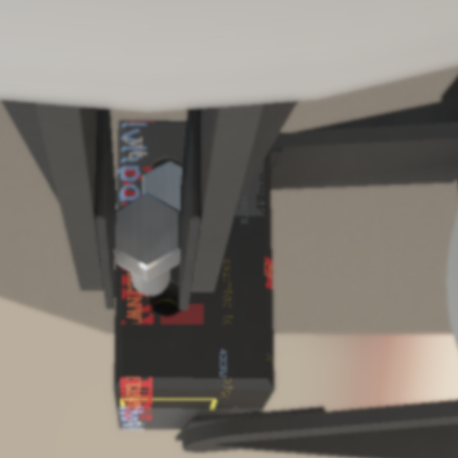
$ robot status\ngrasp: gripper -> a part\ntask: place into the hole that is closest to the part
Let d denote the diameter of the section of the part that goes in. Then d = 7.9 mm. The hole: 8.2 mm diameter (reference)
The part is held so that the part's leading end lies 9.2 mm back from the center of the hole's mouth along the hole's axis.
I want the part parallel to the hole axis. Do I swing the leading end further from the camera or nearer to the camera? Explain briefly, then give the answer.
Leading end at (150, 276)
30 mm back along its center line: (147, 241)
If it were straight, that would be at (151, 207)
The difference has a component of 32.0 px nearer to the camera
At about 5.37 px/mm, that's 32.0 / 5.37 = 6.0 mm
Its back end leans asin(6.0 / 30) = 12° that way, so its leading end points further from the camera
Answer: nearer
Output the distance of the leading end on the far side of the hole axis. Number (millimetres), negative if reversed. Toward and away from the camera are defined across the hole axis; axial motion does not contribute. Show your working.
Leading end at (150, 276), hole at (166, 298)
Gap along the axis ≈ 9.2 mm
Pushed straight in, it lands at (150, 293)
Its miss has a component of 4.5 px further from the camera
Scale that way ≈ 4.29 px/mm
Offset = 4.5 / 4.29 = 1.0 mm
Answer: 1.0
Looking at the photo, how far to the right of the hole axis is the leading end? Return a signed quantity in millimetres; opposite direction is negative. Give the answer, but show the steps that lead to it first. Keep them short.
Leading end at (150, 276), hole at (166, 298)
Gap along the axis ≈ 9.2 mm
Pushed straight in, it lands at (150, 293)
Its miss has a component of 16.9 px to the left
Scale that way ≈ 4.53 px/mm
Offset = 16.9 / 4.53 = 3.7 mm
Answer: -3.7
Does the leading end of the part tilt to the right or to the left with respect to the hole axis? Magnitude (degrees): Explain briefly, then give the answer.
Leading end at (150, 276)
30 mm back along its center line: (147, 241)
If it were straight, that would be at (151, 207)
The difference has a component of 2.5 px to the left
At about 5.77 px/mm, that's 2.5 / 5.77 = 0.4 mm
Its back end leans asin(0.4 / 30) = 1° that way, so its leading end points to the right
Answer: right, 1°
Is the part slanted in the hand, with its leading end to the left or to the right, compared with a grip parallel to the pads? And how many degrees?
right, 1°
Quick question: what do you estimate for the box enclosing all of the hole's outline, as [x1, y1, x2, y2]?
[148, 281, 185, 315]
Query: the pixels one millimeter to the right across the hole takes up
4.5
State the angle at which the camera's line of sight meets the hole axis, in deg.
22°
